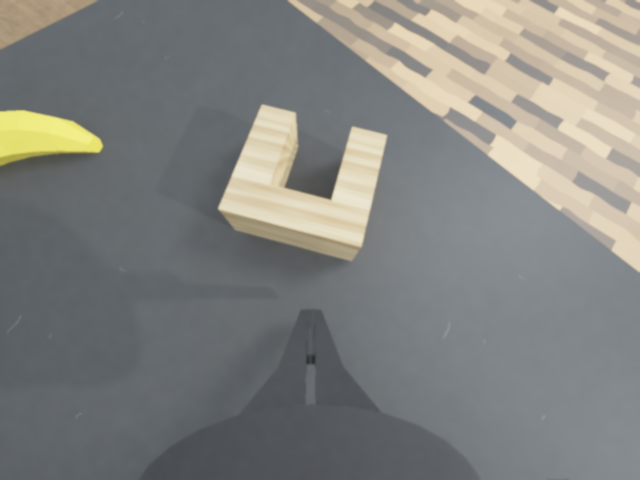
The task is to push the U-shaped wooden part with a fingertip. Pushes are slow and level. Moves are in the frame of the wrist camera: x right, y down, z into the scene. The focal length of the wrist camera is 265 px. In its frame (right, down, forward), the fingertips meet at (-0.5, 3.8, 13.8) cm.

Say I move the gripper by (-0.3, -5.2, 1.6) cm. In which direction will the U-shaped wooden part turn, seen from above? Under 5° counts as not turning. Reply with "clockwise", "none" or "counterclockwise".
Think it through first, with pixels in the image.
The push goes from (311, 313) to (306, 215).
In the image, it goes mostly up.
The center of mass is at (305, 191).
The push's line passes through the center of mass.
Pushing up, through the center of mass, slides it with almost no turn.
Answer: none

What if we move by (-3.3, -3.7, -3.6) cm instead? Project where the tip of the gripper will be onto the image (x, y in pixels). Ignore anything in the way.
(223, 243)
